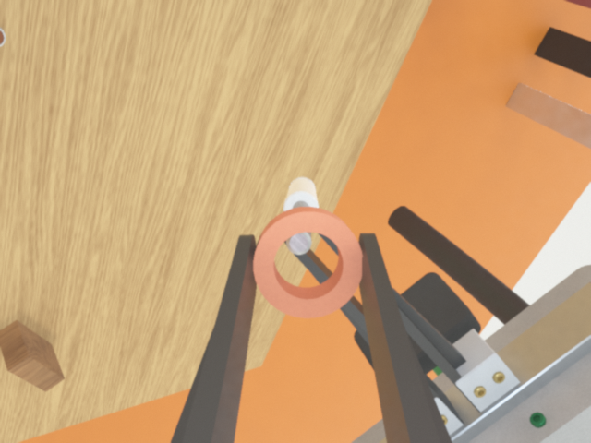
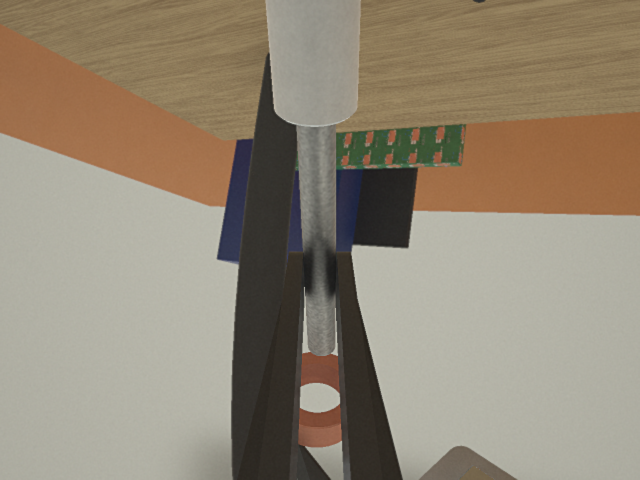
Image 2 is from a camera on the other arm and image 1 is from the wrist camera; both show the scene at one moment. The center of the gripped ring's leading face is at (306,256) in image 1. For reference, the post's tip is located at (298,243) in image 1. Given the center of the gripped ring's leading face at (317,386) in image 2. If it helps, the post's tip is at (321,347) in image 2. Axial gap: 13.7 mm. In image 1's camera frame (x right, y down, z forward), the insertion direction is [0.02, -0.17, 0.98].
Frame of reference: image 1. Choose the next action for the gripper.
Swing the gripped ring's tail end 3° left, pivoting on its leading end. Then guide it straight on.
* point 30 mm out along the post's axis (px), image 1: (296,276)
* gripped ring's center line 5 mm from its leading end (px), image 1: (307,262)
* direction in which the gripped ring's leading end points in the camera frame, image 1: [-0.03, -0.17, 0.99]
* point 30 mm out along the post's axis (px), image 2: (323,418)
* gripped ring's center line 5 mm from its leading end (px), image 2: (316,399)
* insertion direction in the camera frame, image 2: [-0.02, -0.77, -0.64]
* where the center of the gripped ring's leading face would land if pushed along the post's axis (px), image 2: (315,351)
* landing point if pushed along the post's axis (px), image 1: (306,243)
